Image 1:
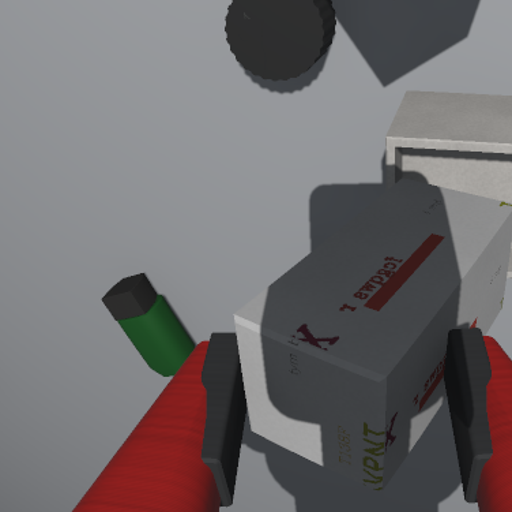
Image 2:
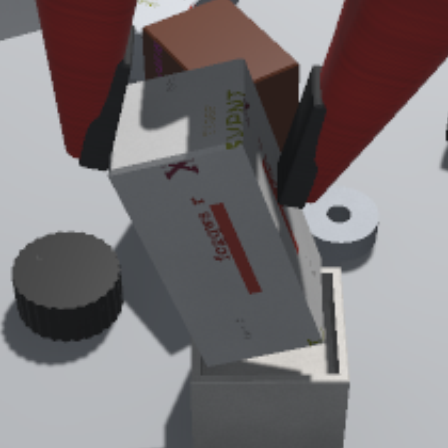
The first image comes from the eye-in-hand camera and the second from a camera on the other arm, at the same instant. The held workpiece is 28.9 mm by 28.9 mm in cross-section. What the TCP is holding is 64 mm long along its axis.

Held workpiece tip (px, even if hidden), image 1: [454, 242]
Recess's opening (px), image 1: [461, 212]
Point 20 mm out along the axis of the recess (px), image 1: [455, 255]
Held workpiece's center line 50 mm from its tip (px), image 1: [349, 363]
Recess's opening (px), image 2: [268, 322]
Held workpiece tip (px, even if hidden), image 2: [266, 313]
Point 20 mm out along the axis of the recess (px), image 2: [270, 267]
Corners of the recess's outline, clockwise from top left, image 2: [201, 273], [332, 273], [339, 374], [200, 375]
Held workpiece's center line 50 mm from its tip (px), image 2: [198, 162]
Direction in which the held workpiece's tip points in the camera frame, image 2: [0.24, 0.61, 0.75]
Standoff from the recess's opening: 8.0 mm
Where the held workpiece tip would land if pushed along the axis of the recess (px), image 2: [265, 334]
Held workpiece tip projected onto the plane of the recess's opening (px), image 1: [457, 225]
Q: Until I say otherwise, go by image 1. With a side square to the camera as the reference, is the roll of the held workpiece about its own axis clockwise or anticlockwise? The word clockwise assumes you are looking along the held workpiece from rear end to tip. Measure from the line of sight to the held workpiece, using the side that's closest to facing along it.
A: Anticlockwise
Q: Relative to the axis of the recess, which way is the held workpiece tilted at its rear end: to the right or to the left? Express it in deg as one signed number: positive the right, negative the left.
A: -18
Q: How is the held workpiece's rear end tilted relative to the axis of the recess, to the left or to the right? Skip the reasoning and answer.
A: Left
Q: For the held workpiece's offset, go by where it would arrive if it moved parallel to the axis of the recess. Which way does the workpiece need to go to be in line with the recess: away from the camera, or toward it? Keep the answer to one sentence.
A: It needs to go toward the camera.
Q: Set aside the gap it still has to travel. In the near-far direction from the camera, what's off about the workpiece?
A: It's too far from the camera.
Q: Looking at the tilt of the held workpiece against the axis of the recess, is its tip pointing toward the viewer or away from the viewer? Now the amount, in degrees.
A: Away, 1°
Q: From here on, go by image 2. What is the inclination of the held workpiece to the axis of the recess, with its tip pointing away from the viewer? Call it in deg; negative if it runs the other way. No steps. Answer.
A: -1
